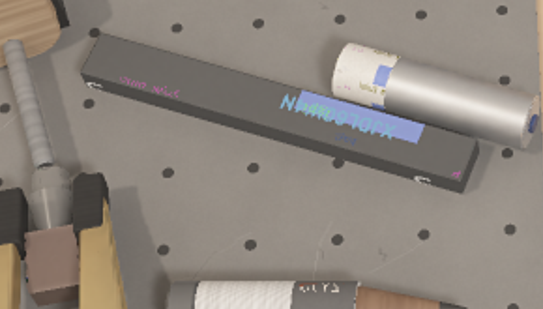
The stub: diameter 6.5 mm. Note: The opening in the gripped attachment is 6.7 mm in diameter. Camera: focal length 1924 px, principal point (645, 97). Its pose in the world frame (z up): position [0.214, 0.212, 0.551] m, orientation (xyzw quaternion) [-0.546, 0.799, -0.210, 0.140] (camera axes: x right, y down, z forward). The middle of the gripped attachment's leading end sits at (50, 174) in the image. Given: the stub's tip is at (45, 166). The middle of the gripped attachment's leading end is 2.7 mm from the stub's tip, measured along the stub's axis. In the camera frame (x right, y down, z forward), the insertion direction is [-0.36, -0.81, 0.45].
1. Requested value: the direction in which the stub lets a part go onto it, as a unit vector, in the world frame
[1.00, 0.00, 0.00]

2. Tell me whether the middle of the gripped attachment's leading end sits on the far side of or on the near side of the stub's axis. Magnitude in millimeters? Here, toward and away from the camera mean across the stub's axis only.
Far side, 1.0 mm

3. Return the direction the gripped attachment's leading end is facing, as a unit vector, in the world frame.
[0.99, -0.16, -0.01]

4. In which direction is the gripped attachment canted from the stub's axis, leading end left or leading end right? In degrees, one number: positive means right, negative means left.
9

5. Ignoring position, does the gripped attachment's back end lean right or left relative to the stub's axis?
Left

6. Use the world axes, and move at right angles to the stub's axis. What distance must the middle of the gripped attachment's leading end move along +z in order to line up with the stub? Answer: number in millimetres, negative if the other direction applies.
1.1

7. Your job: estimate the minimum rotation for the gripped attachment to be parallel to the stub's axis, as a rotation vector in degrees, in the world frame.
[0, 0, 9]
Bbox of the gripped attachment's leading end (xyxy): [31, 165, 69, 183]
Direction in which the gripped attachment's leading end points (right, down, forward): [-0.21, -0.85, 0.48]
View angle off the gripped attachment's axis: 61 degrees
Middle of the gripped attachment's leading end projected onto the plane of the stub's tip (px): (48, 167)
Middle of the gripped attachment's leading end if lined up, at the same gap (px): (47, 173)
